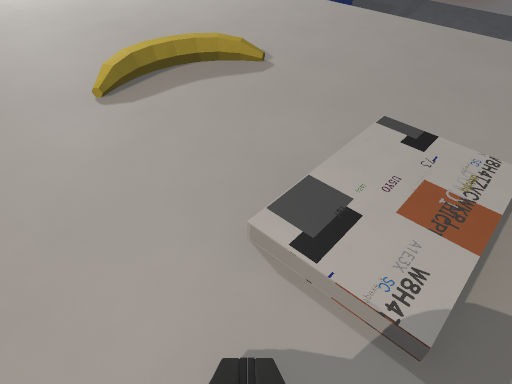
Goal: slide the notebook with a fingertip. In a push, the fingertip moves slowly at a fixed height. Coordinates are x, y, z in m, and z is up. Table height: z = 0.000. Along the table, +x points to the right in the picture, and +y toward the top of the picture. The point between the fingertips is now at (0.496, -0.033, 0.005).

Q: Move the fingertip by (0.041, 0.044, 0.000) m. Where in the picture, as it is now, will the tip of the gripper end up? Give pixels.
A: (340, 264)

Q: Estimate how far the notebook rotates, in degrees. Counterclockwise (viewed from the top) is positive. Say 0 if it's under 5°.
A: 0

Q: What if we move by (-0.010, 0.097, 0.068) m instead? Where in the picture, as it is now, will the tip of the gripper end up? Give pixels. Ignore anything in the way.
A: (229, 65)
